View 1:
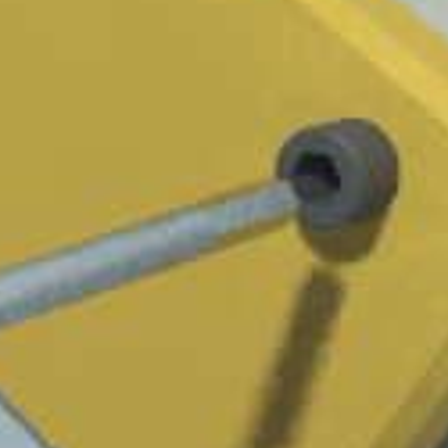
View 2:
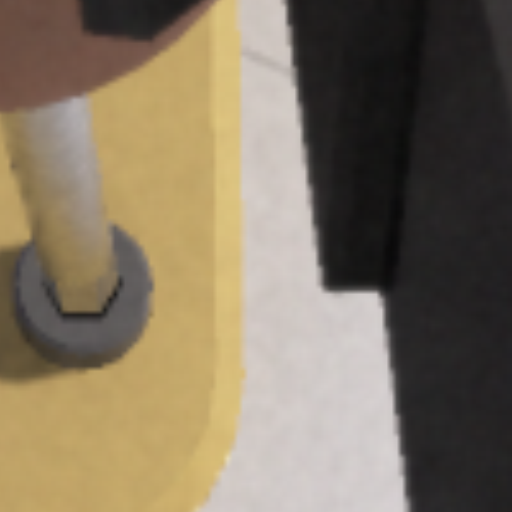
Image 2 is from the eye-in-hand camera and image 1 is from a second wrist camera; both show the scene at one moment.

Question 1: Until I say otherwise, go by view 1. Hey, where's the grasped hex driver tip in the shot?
(279, 201)

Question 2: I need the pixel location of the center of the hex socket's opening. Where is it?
(315, 179)

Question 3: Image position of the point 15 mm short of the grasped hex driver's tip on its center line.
(147, 247)

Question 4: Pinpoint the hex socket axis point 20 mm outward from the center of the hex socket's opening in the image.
(142, 223)

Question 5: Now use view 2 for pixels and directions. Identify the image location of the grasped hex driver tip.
(81, 282)

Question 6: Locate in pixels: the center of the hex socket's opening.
(82, 283)

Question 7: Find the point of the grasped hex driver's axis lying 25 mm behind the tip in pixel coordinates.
(60, 188)

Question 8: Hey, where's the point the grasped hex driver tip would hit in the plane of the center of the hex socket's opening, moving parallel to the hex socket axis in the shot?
(81, 303)

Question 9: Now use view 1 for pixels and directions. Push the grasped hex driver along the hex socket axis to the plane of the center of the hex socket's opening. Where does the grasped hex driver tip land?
(325, 189)

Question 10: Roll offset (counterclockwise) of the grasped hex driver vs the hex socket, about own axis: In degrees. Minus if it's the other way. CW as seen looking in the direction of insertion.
1

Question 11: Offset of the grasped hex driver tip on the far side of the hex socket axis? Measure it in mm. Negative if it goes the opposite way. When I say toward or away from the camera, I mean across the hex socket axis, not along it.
-0.6

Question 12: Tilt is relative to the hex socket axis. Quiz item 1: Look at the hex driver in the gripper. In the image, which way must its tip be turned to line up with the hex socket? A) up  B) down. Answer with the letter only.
B

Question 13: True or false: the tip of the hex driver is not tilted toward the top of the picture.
False

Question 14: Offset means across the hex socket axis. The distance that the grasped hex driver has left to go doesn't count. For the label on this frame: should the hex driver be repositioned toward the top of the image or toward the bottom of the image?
Top

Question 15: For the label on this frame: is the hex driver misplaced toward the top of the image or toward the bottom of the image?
Bottom

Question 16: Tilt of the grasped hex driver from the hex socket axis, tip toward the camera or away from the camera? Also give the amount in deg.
1° toward
